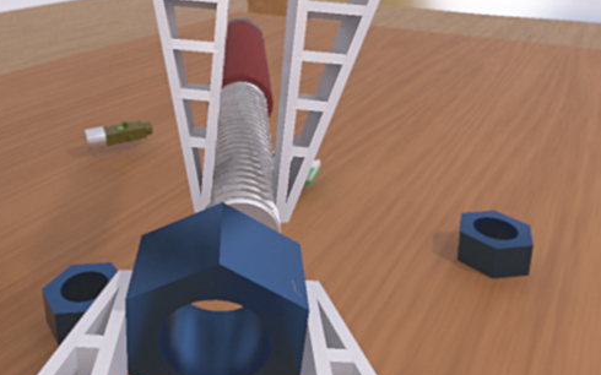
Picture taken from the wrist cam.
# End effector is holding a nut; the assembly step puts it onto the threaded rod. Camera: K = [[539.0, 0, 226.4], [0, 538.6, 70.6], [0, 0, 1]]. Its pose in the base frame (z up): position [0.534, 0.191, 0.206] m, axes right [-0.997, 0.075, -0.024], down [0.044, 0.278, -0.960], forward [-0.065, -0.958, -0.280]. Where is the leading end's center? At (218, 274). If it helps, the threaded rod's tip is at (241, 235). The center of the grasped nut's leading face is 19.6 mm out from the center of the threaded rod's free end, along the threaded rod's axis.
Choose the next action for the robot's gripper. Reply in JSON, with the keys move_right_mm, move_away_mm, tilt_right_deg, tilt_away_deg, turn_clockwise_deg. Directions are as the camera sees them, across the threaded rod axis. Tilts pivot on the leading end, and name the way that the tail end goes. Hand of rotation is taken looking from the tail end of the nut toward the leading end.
{"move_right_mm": 5.7, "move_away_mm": 2.7, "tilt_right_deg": 0, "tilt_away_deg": -4, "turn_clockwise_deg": 0}

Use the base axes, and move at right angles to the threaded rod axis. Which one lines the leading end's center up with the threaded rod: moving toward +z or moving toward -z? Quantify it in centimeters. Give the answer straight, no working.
-z, 0.29 cm

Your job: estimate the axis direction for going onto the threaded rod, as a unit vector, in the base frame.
[-0.10, -0.99, 0.05]

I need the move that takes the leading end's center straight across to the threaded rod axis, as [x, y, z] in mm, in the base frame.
[-5.5, 0.4, -2.9]

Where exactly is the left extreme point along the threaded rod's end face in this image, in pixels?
(203, 234)

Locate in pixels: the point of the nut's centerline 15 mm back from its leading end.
(216, 323)

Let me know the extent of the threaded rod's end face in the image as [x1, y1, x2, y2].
[203, 202, 278, 266]

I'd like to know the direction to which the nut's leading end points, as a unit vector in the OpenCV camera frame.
[0.03, -0.39, 0.92]

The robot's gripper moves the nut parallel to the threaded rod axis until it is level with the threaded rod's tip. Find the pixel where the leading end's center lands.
(221, 226)

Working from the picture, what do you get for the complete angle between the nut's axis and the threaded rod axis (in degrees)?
4°
